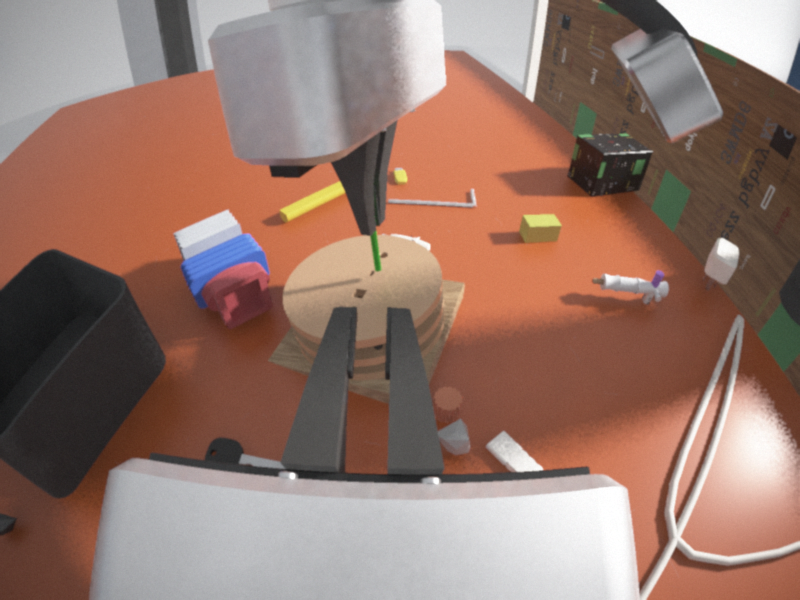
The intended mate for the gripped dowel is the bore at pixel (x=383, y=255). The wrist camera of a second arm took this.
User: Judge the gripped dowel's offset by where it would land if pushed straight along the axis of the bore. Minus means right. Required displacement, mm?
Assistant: -4.6 mm
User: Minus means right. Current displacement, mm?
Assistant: 4.6 mm
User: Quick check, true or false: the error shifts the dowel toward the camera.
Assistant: True
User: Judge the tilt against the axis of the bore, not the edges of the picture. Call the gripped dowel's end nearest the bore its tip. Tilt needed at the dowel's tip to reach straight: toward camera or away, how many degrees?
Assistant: Away, 4°
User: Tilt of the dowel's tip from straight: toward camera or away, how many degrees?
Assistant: Toward, 4°
